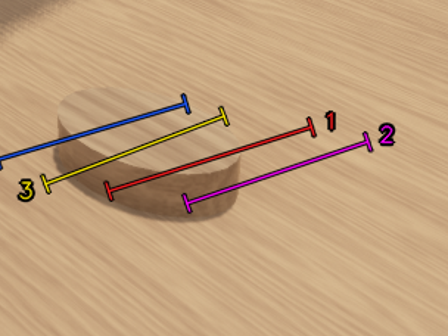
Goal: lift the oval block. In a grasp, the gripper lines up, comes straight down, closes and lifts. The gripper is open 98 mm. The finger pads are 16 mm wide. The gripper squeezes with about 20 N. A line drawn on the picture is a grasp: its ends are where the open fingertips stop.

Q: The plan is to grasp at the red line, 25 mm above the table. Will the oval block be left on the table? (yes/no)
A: yes
